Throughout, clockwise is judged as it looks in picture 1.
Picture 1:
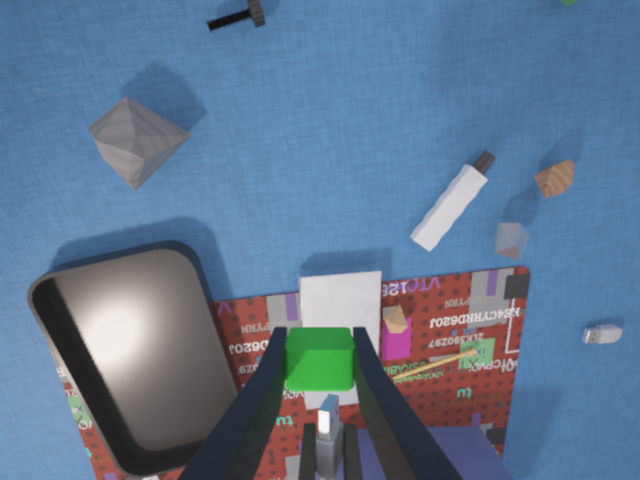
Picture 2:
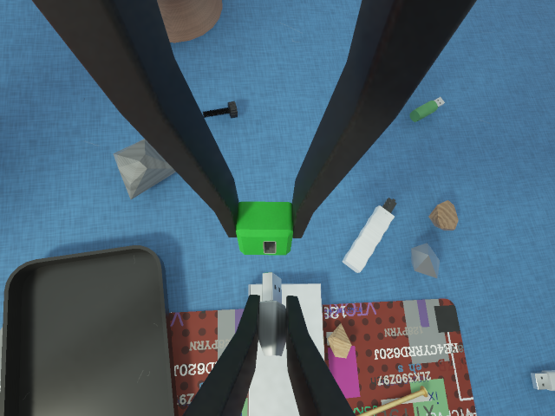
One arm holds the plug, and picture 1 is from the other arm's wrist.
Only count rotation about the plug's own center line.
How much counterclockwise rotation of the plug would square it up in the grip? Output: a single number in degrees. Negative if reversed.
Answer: 21
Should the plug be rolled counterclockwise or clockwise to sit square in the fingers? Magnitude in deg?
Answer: 21° counterclockwise
